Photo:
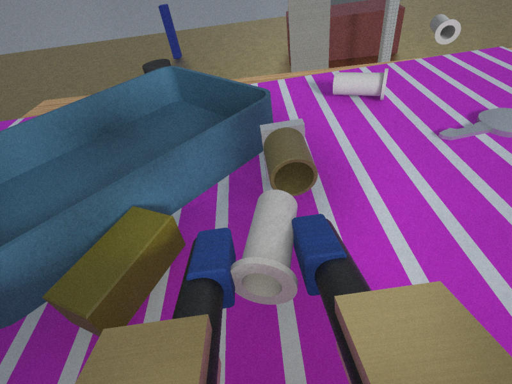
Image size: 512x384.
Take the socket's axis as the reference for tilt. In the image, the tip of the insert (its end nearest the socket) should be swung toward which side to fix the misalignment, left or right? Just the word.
left
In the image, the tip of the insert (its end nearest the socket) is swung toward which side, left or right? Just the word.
right
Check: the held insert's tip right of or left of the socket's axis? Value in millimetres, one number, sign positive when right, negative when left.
-9
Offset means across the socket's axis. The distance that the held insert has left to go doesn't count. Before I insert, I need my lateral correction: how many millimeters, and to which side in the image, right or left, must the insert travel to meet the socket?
9 mm, right
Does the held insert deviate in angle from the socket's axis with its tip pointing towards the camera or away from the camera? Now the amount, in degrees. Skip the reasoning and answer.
away, 4°
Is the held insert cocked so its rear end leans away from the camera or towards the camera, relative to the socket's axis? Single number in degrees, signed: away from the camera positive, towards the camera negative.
-4
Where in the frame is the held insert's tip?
x=277, y=205
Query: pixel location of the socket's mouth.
x=294, y=178
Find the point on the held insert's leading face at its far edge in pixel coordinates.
x=281, y=219
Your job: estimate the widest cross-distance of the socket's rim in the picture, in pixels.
41 px
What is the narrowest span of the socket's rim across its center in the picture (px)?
31 px
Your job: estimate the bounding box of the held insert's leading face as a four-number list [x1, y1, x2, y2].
[257, 189, 297, 219]
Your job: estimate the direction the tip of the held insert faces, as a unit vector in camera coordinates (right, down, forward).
[0.18, -0.64, 0.75]
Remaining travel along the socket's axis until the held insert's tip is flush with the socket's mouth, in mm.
15 mm
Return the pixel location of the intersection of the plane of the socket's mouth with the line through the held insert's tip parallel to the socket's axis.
x=271, y=180
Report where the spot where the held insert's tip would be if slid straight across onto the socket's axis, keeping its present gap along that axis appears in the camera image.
x=301, y=203
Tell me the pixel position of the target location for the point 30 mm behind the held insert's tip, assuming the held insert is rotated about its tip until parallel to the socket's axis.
x=292, y=278
